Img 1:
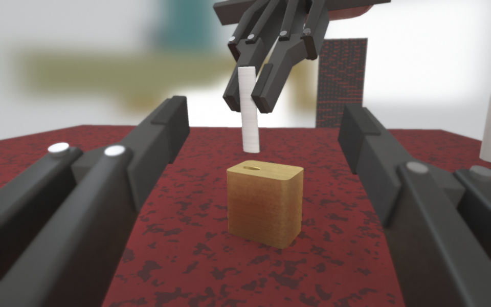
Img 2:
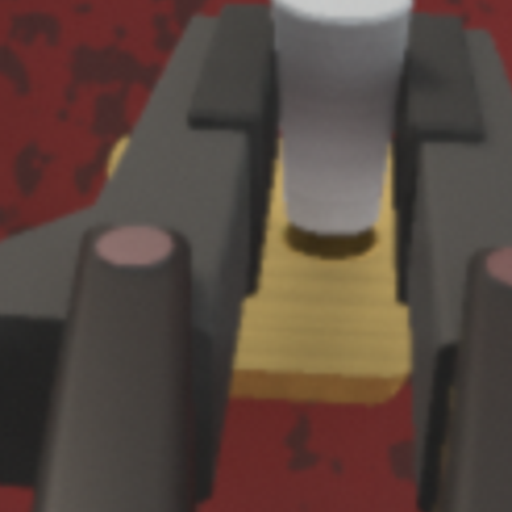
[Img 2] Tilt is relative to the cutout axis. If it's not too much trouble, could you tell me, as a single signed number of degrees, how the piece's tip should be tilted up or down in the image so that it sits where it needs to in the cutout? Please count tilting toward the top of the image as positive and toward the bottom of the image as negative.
+6°

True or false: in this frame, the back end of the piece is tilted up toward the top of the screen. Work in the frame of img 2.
True

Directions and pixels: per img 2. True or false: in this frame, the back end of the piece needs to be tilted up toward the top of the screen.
False
